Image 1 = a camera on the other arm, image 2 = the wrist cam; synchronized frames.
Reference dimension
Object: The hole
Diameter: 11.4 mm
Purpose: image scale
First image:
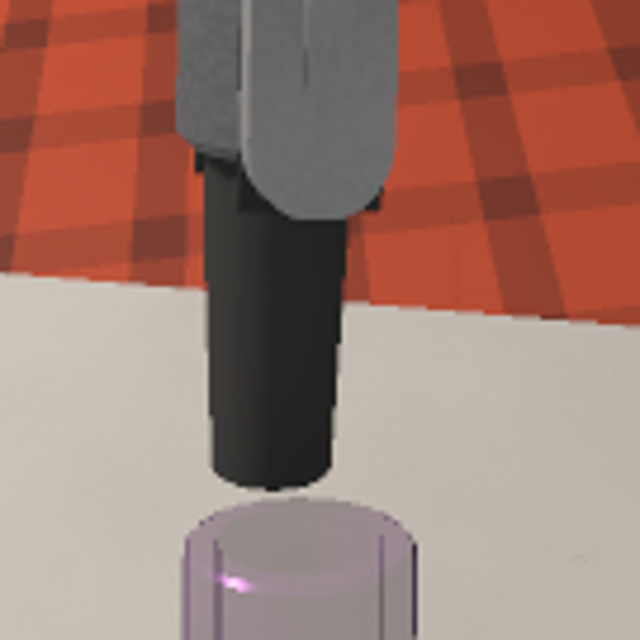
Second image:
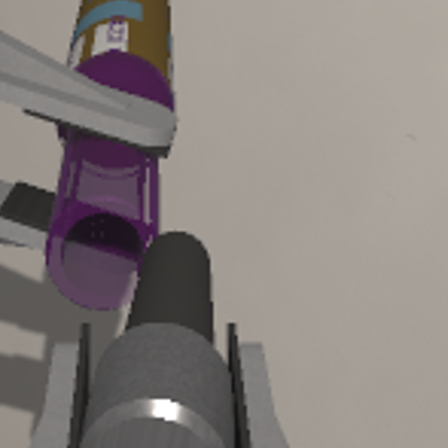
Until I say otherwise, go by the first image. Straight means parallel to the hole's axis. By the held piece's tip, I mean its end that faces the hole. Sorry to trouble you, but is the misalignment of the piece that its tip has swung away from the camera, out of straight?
Yes

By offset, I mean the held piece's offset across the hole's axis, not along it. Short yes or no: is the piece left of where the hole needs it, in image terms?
Yes

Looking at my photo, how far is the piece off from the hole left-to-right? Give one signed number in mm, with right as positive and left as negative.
-2 mm

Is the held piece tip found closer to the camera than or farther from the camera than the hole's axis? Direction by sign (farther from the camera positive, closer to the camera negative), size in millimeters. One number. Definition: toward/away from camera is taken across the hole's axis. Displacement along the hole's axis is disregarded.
10

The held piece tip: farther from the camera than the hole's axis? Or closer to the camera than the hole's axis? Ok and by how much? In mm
10 mm farther

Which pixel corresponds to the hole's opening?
[300, 539]

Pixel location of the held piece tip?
[271, 463]

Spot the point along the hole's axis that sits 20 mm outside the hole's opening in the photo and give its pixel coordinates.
[299, 230]

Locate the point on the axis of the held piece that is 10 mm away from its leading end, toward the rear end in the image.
[273, 324]

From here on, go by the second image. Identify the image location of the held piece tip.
[177, 263]

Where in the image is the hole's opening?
[102, 254]

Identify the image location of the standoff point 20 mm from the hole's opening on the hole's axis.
[93, 354]

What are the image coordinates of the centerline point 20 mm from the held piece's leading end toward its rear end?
[166, 365]

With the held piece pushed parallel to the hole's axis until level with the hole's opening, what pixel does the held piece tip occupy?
[177, 257]

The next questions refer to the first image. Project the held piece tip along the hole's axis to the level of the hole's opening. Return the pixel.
[271, 485]
